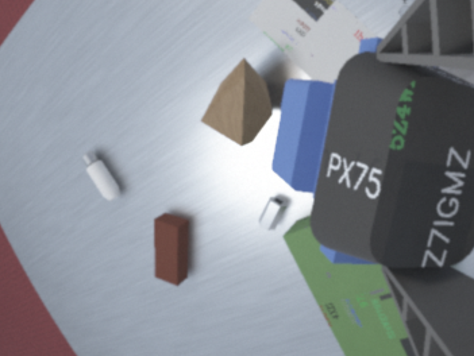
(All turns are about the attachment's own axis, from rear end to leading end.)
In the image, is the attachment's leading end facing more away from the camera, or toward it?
Away

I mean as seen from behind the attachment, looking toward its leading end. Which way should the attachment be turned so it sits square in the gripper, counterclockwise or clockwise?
Counterclockwise

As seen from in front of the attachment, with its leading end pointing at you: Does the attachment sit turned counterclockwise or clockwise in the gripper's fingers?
Counterclockwise
